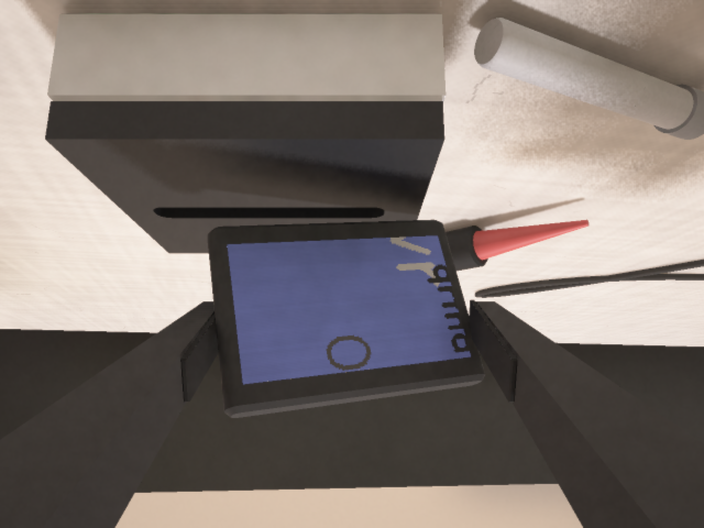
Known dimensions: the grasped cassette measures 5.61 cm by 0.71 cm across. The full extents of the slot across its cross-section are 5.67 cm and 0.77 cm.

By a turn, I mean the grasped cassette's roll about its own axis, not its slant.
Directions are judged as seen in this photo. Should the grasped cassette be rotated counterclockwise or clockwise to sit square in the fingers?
Counterclockwise

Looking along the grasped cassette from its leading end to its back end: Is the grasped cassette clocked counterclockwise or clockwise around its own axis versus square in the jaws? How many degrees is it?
16 degrees counterclockwise
